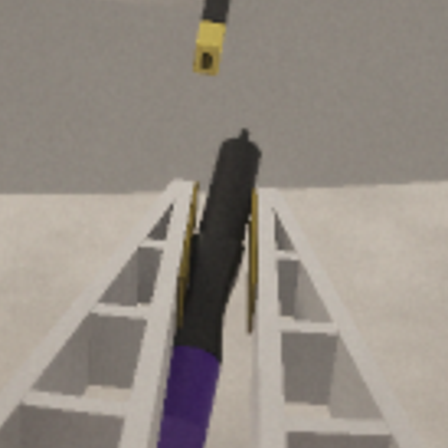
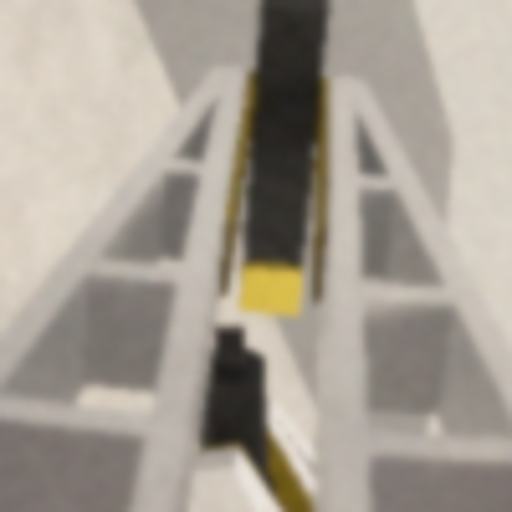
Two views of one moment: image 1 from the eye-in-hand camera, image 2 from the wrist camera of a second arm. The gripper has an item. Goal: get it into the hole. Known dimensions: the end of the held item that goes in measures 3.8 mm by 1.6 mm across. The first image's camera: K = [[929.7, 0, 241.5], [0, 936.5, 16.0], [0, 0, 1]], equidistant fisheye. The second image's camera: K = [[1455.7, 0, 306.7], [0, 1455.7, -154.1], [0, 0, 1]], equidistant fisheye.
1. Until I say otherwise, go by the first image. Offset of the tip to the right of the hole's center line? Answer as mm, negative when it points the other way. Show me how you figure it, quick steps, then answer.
Tip at (243,137), hole at (206,61)
Gap along the axis ≈ 12.7 mm
Pushed straight in, it lands at (249,88)
Its miss has a component of 46.8 px to the right
Scale that way ≈ 5.66 px/mm
Offset = 46.8 / 5.66 = 8.3 mm
Answer: 8.3
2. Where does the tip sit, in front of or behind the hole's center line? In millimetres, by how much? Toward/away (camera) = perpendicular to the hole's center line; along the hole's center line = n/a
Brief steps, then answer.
The first image: tip at (243,137), hole at (206,61)
The second image: tip at (229,329), hole at (269,302)
Let g be the gap along the axis, d the offset away from the first image's camera, and s the offset to the right in the first image
s ≈ 8.3 mm
In the first image it looks 11.3 mm out along the axis: 0.62 g + 0.78 d - 0.03 s = 11.3
In the second image it looks -4.6 mm across the axis (right is positive): -1.0 d + 0.01 s = -4.6
Solving: g = 12.7 mm, d = 4.7 mm
Answer: Behind, 4.7 mm
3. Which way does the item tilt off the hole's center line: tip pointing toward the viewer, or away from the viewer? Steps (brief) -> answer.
Tip at (243,137)
50 mm back along its center line: (189,372)
If it were straight, that would be at (211,394)
The difference has a component of 17.0 px toward the viewer
At about 4.02 px/mm, that's 17.0 / 4.02 = 4.2 mm
Its back end leans asin(4.2 / 50) = 5° that way, so its tip points away from the viewer
Answer: Away
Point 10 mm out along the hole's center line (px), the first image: (199,98)
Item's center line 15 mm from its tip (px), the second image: (233,417)
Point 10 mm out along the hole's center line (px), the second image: (264,364)
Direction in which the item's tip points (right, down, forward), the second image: [-0.01, -0.93, -0.36]
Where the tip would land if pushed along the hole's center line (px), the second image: (234,251)
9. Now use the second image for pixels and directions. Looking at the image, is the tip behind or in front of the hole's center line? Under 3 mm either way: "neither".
Behind
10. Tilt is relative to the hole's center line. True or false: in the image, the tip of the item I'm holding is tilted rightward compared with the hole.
False
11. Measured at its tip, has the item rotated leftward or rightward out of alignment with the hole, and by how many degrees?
Leftward, 5°
